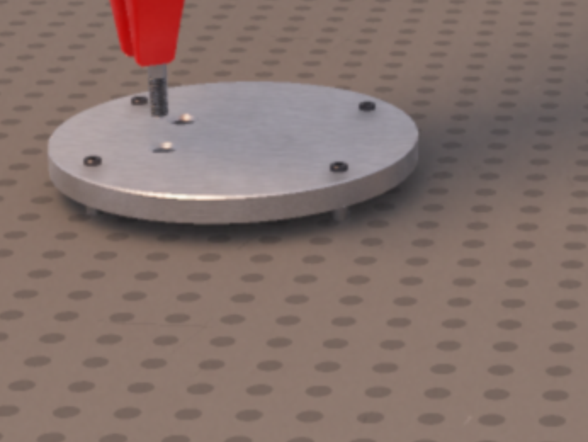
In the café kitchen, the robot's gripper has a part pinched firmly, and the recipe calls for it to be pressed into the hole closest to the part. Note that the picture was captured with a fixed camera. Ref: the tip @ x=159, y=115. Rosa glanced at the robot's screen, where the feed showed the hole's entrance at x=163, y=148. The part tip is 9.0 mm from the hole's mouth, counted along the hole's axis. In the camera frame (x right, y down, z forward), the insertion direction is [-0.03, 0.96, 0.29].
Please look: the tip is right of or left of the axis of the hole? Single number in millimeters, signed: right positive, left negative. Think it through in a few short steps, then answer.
Tip at x=159, y=115, hole at x=163, y=148
Gap along the axis ≈ 9.0 mm
Pushed straight in, it lands at x=160, y=148
Its miss has a component of 2.4 px left
Scale that way ≈ 3.95 px/mm
Offset = 2.4 / 3.95 = 0.6 mm
Answer: -0.6
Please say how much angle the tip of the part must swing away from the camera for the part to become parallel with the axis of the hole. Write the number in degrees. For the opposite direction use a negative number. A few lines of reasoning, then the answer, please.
If it were straight, the part would be seen about 72° from end-on
It's seen about 72° from end-on
Its back end leans 72 - 72 = 0°
Answer: 0
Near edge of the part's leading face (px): x=159, y=118
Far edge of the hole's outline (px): x=163, y=144
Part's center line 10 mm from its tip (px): x=157, y=78
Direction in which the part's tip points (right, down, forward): [-0.03, 0.96, 0.29]
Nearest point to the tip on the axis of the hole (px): x=161, y=115
